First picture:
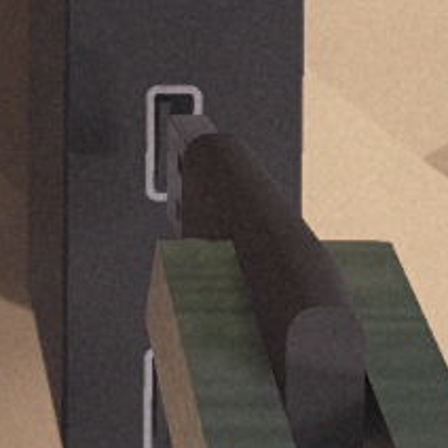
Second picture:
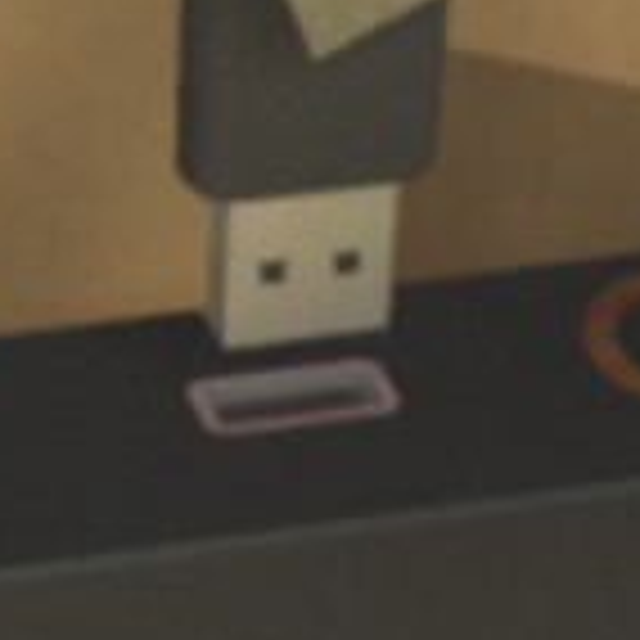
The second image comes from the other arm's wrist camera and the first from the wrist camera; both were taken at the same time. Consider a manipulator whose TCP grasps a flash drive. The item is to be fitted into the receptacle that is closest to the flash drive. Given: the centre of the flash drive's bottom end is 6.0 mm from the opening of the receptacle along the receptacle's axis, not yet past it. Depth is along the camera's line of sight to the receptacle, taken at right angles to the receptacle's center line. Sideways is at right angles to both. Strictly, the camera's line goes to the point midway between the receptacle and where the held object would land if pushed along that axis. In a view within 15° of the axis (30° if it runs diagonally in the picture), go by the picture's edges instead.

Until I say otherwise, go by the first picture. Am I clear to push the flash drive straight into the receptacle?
Yes. It's lined up and straight, so push it straight in.
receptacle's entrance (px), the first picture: (173, 143)
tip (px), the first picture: (186, 165)
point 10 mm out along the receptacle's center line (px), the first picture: (195, 179)
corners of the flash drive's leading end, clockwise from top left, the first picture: (167, 114), (206, 114), (205, 216), (166, 216)
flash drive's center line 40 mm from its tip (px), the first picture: (313, 379)
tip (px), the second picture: (296, 322)
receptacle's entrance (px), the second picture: (293, 397)
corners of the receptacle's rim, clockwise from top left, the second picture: (200, 389), (366, 367), (387, 404), (219, 427)
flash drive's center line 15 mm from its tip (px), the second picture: (307, 127)
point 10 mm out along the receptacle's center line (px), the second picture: (300, 272)
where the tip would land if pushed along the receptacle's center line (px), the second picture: (291, 397)
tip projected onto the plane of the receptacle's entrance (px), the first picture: (173, 144)
